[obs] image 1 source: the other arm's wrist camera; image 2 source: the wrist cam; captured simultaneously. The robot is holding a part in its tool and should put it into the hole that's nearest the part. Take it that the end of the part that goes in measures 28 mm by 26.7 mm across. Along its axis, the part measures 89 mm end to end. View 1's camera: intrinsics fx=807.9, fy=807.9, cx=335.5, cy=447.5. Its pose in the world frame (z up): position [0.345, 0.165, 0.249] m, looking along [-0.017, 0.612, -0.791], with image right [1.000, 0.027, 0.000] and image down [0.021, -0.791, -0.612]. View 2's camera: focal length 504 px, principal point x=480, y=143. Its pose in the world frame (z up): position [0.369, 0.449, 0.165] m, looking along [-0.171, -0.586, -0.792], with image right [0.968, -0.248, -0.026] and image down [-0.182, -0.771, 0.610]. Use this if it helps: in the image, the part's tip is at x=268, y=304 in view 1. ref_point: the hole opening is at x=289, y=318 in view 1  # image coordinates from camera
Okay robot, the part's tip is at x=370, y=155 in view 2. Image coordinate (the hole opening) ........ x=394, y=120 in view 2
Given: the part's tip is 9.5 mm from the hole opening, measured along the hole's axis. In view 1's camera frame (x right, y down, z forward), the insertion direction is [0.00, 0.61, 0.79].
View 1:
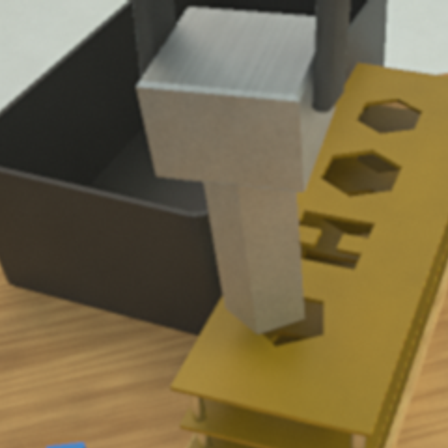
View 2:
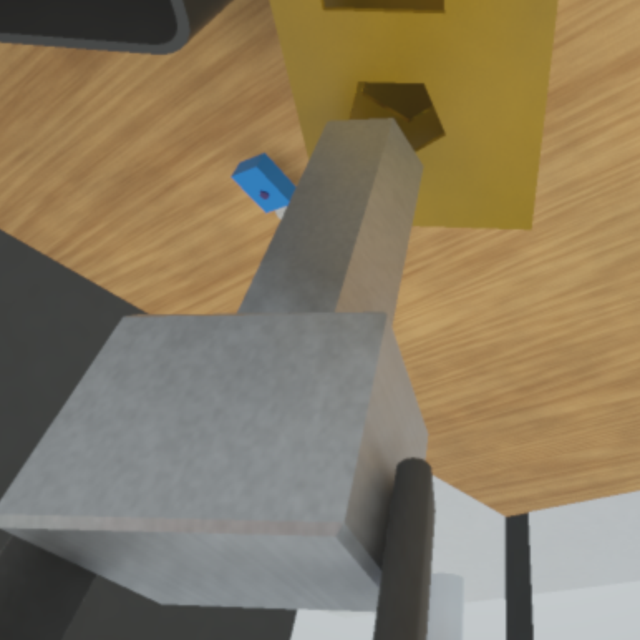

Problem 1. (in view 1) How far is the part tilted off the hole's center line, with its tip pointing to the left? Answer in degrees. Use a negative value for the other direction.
-1
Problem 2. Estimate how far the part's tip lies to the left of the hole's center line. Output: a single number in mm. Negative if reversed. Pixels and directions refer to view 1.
7
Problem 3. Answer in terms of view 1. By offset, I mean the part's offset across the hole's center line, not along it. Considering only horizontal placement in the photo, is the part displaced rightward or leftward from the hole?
It's displaced leftward.
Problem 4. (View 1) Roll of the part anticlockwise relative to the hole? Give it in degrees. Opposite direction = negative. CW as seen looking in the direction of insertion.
6
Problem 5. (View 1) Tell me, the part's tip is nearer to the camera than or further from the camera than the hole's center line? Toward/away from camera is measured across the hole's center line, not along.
Nearer
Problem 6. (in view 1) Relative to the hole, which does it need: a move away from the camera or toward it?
away
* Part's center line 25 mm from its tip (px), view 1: x=261, y=246
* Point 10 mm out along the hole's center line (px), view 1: x=288, y=296
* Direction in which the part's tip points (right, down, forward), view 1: [0.02, 0.60, 0.80]
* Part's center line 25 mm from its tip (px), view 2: x=347, y=224
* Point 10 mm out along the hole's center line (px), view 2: x=388, y=141
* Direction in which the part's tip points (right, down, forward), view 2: [0.04, -0.62, 0.78]
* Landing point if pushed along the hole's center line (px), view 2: x=376, y=134
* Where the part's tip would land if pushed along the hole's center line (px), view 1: x=269, y=324
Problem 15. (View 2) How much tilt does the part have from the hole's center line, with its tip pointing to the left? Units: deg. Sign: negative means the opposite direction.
-1
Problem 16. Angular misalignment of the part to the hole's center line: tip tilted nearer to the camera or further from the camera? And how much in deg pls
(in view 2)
1 degree nearer
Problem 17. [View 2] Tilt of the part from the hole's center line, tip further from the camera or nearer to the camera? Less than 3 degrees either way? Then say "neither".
neither
